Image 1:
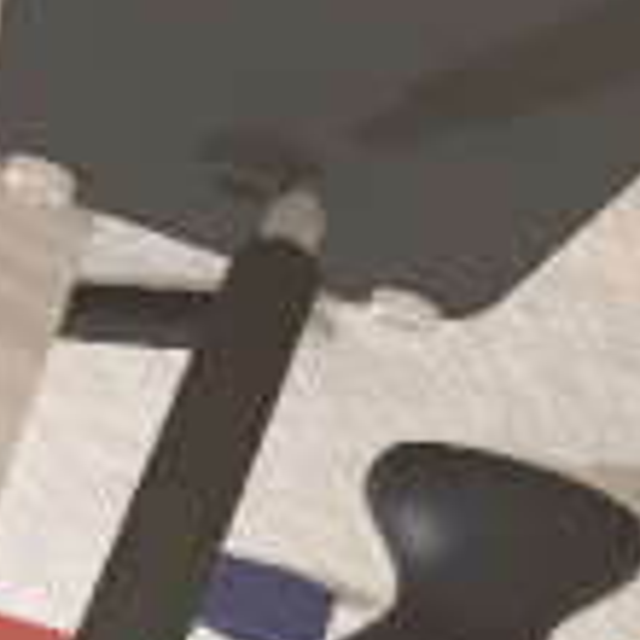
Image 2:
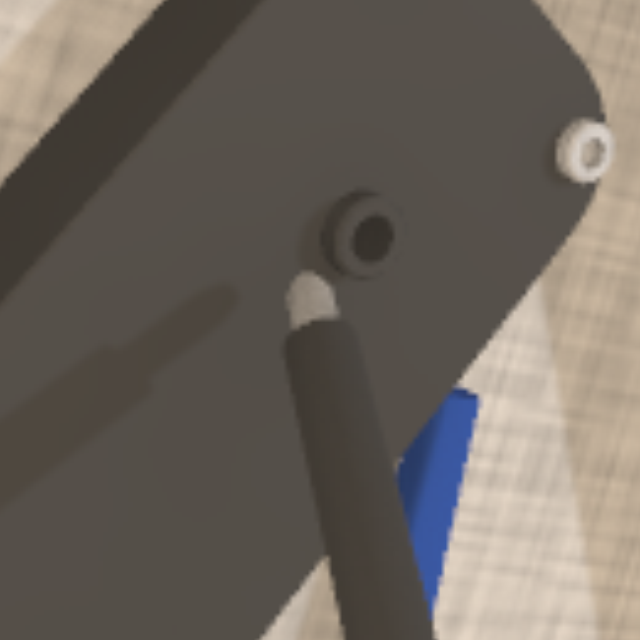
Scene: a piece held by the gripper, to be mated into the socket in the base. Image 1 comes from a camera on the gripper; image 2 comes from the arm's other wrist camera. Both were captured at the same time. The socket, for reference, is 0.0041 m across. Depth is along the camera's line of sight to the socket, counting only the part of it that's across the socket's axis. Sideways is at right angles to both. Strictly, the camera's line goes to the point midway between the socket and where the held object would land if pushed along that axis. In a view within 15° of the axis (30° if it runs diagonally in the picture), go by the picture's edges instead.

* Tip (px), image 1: (302, 203)
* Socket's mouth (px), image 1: (241, 189)
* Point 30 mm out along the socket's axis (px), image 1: (98, 601)
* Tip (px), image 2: (306, 282)
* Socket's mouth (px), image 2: (372, 239)
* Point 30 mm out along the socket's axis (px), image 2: (605, 353)
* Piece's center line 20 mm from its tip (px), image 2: (351, 474)
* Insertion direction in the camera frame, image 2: [-0.60, -0.14, 0.79]
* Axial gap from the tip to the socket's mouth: 1.6 mm
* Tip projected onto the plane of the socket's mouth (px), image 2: (295, 276)
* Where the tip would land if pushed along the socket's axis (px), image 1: (310, 180)
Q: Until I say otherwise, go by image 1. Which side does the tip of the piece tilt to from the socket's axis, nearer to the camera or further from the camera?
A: Further
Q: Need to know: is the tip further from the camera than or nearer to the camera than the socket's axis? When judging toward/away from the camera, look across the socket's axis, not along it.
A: Nearer
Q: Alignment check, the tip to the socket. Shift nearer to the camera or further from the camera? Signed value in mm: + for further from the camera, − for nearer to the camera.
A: 6.4
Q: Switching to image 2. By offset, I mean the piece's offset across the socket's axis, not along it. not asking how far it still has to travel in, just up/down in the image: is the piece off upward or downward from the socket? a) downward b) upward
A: a
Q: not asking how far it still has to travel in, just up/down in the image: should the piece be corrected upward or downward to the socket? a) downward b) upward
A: b
